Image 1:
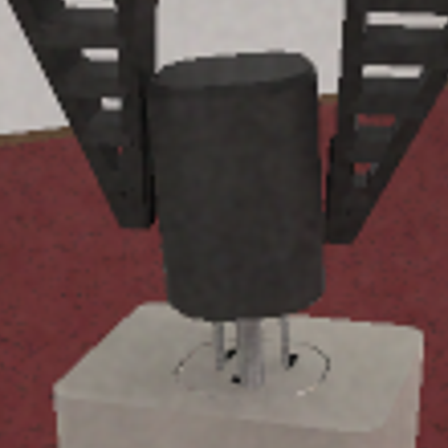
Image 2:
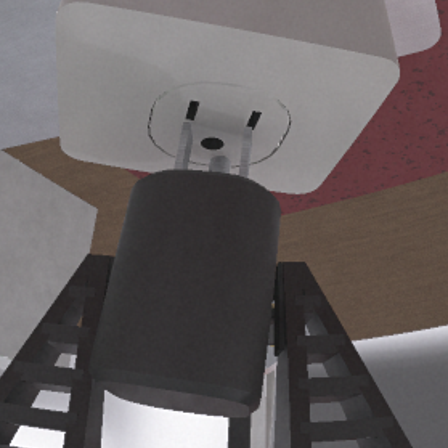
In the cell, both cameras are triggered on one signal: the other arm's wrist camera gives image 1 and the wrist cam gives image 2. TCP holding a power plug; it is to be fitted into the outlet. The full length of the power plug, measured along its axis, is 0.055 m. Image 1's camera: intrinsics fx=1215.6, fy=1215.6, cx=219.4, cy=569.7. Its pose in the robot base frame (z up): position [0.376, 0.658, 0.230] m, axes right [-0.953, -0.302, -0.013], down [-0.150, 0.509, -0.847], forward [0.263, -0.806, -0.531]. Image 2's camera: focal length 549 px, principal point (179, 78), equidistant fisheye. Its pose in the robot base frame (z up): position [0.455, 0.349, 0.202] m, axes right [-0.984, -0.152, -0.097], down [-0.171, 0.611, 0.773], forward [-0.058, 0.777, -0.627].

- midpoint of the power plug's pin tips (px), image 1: (253, 374)
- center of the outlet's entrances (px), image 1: (253, 367)
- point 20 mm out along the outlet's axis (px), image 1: (253, 267)
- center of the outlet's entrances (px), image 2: (217, 129)
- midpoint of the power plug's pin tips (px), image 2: (219, 145)
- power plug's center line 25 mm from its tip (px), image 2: (202, 251)
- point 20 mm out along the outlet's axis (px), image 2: (211, 215)
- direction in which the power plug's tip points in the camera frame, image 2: [0.17, -0.76, 0.63]
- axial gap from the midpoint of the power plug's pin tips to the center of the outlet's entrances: 1 mm
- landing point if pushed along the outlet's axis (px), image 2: (219, 142)
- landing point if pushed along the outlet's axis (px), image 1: (253, 377)
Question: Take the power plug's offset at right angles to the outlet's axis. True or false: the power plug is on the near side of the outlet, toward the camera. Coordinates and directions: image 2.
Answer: False
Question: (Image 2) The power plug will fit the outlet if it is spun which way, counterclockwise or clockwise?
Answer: clockwise
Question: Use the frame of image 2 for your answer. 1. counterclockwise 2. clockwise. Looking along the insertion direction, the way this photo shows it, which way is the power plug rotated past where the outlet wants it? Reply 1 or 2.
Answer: 1
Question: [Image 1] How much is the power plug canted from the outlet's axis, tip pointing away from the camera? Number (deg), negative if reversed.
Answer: -1.5
